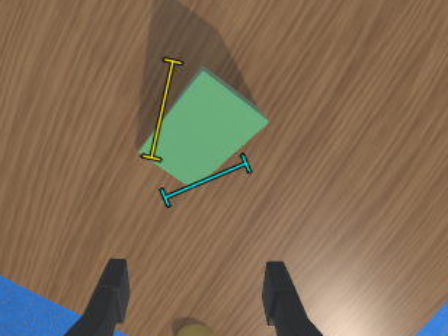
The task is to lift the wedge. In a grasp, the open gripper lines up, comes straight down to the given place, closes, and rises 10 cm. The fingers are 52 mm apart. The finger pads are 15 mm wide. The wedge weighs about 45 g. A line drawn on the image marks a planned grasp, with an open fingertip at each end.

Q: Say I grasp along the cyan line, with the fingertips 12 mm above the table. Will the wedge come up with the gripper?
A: No.
